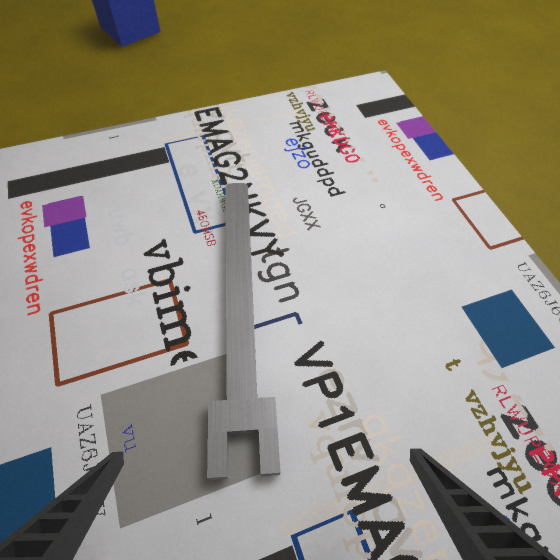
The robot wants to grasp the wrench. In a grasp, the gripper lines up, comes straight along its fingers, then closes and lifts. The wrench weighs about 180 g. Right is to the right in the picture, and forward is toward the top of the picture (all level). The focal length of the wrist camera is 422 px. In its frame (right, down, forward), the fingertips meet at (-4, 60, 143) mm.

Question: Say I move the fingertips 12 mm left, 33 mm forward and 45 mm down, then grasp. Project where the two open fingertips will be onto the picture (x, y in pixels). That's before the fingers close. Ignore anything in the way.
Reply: (139, 397) and (346, 395)

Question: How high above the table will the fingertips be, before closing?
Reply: 6 mm

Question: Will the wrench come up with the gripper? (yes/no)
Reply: yes
